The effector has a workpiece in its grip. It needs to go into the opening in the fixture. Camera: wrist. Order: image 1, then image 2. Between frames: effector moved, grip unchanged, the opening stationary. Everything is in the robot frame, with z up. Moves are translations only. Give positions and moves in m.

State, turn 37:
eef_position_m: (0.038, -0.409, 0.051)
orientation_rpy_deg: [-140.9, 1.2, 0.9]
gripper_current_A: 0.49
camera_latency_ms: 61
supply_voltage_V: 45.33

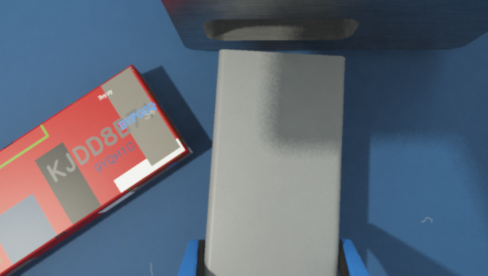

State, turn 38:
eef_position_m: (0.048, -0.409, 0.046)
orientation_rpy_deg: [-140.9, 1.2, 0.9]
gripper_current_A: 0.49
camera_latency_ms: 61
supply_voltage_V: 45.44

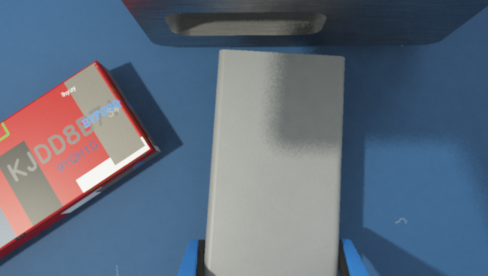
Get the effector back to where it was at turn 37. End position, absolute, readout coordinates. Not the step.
(0.038, -0.409, 0.051)
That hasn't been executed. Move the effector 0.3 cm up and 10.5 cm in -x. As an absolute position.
(-0.057, -0.409, 0.049)
